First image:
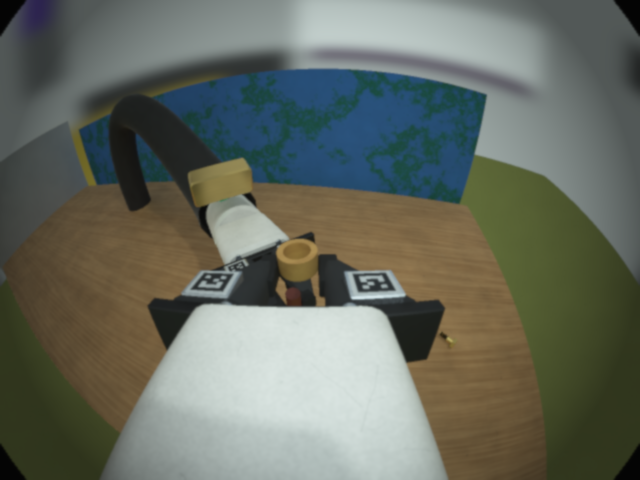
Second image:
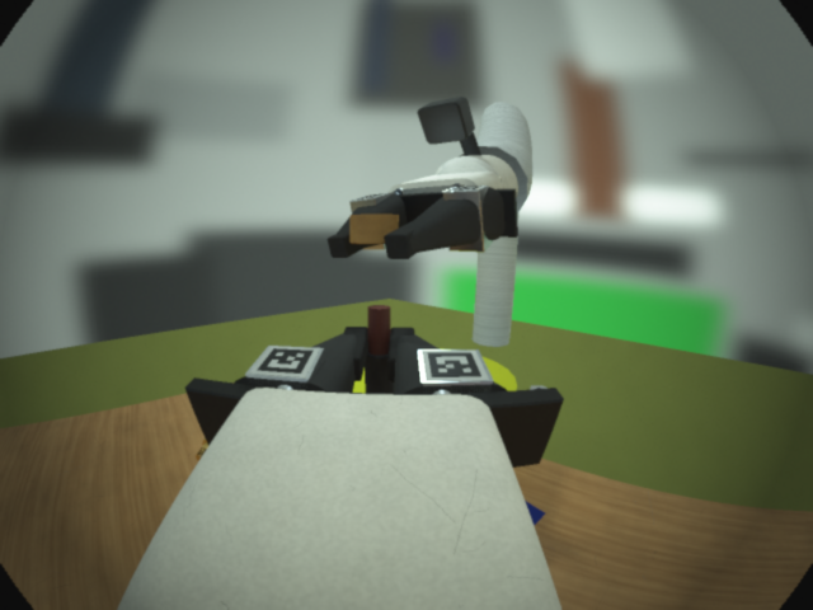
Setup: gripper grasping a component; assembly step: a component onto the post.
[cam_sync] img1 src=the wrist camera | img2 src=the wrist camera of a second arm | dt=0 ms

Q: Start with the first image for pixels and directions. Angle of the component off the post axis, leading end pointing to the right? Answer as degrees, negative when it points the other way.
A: +2
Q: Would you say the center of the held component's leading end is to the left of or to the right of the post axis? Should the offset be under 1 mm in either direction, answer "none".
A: right
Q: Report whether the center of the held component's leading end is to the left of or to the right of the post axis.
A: right
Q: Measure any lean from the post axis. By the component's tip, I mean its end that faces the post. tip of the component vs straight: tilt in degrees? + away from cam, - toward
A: -5°
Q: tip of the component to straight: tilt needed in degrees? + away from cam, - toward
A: +5°
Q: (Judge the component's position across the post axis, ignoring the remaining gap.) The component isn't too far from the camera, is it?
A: No, it isn't.
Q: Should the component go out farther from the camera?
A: Yes
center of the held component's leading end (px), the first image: (298, 268)
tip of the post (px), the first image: (292, 293)
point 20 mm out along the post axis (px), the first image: (289, 269)
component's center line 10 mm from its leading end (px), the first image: (297, 252)
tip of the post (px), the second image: (379, 307)
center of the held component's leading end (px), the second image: (374, 242)
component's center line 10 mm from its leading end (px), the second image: (374, 217)
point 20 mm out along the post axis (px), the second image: (379, 254)
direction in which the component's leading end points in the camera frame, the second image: [-0.01, 0.96, 0.26]
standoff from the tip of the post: 24.9 mm
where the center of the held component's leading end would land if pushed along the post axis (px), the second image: (373, 304)
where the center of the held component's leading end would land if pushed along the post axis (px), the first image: (301, 298)
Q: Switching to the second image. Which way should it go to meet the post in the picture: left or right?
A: Right
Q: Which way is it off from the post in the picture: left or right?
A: Left
